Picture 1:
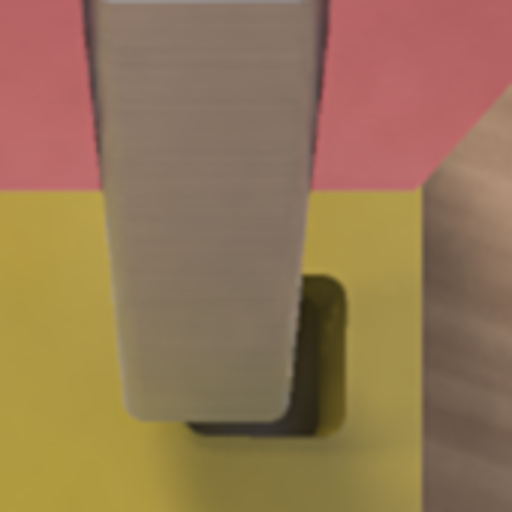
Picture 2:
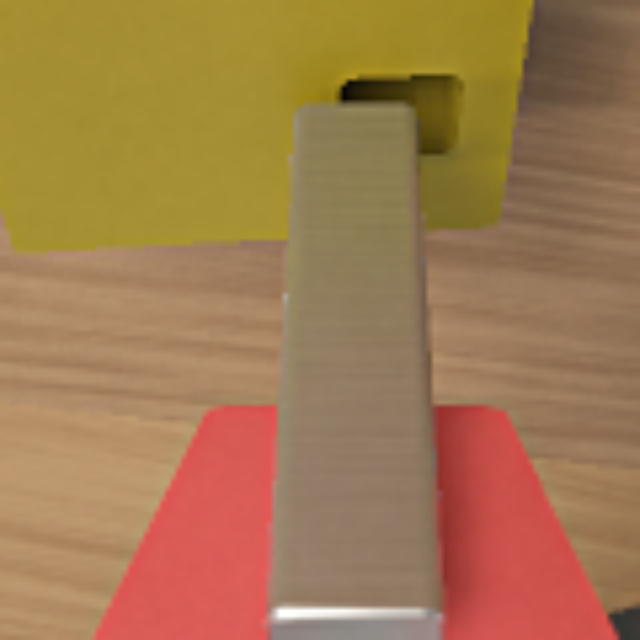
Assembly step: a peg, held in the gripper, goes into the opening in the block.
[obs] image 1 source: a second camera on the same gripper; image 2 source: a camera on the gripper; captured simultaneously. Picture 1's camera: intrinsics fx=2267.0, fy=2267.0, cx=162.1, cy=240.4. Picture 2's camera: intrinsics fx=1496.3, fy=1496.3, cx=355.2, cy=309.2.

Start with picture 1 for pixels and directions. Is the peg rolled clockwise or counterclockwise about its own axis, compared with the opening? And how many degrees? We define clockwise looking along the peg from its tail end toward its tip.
0°
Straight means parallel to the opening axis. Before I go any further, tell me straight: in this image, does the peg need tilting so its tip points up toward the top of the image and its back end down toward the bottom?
Yes
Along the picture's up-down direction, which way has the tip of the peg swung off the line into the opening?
Downward
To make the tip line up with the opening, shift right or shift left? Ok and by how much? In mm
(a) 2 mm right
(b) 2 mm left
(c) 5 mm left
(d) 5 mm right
d
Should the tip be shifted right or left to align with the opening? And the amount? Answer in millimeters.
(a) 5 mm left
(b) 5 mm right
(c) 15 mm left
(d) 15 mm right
b
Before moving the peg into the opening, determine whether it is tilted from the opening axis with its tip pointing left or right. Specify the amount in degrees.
right, 4°
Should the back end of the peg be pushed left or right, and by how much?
Right, 4°
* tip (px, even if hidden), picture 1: (206, 346)
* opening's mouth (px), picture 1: (264, 354)
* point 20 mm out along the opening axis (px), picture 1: (296, 333)
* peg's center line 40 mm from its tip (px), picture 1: (206, 89)
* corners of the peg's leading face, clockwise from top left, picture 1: (131, 276), (280, 276), (282, 418), (129, 418)
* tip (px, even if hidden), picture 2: (355, 152)
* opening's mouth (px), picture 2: (399, 118)
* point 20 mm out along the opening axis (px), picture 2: (419, 284)
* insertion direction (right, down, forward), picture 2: [-0.08, -0.83, 0.55]
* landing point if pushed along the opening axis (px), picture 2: (352, 118)
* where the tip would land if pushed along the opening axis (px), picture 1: (201, 350)
